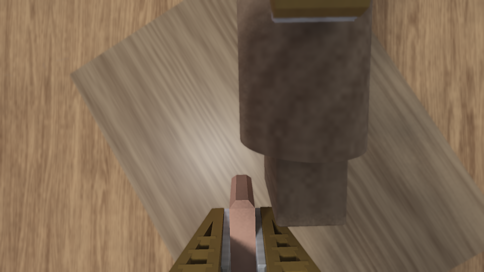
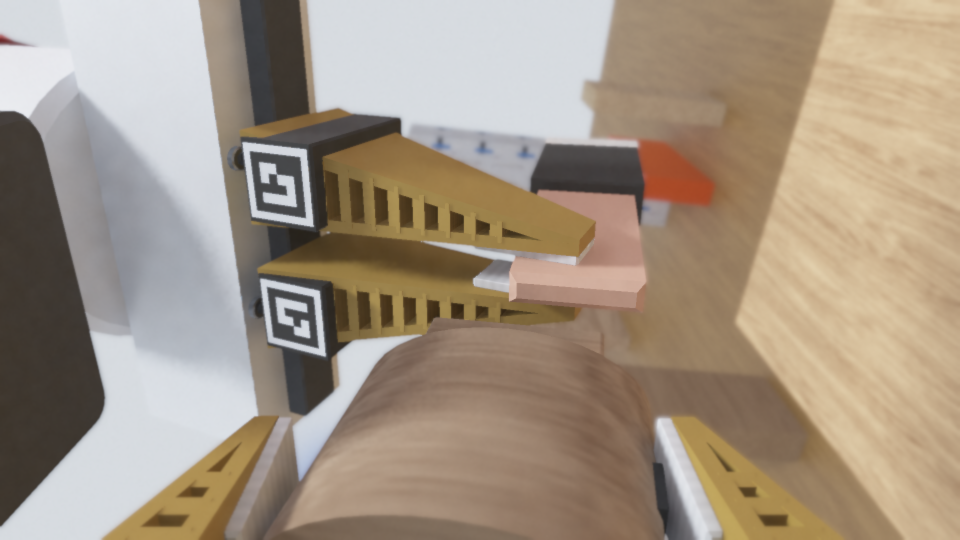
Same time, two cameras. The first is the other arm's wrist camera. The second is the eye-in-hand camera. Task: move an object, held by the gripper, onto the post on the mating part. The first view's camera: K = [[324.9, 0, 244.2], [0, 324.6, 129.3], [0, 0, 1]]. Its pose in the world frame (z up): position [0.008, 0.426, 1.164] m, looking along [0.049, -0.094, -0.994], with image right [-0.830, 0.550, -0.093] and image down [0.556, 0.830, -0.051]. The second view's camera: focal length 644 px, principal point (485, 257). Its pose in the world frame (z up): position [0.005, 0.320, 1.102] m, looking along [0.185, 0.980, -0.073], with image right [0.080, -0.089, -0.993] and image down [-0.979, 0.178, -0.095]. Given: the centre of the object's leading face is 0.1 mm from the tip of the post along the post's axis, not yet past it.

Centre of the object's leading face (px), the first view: (297, 197)
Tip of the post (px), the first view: (241, 185)
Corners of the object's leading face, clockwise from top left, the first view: (264, 178), (311, 177), (347, 225), (276, 227)
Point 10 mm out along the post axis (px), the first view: (240, 149)
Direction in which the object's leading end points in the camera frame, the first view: [0.02, 0.99, 0.15]
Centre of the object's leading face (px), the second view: (516, 356)
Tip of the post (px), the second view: (575, 295)
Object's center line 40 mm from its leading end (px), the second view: (476, 514)
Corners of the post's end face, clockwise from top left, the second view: (516, 282), (637, 292), (635, 308), (516, 298)
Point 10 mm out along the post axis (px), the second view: (572, 321)
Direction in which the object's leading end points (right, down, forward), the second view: [0.17, -0.36, 0.92]
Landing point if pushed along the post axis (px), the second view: (516, 355)
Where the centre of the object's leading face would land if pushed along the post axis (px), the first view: (297, 198)
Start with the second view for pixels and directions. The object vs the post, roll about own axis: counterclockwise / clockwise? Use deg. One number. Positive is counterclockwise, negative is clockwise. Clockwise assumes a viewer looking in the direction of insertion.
0.0
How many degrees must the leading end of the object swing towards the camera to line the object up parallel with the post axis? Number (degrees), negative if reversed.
0.0
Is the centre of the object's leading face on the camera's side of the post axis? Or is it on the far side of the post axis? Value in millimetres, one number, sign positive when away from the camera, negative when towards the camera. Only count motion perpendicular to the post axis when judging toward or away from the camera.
14.3
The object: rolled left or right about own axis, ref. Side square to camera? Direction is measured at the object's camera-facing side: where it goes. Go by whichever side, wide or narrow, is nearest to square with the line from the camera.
Left
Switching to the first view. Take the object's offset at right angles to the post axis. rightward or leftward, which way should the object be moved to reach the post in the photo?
leftward
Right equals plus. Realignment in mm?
-14.0 mm
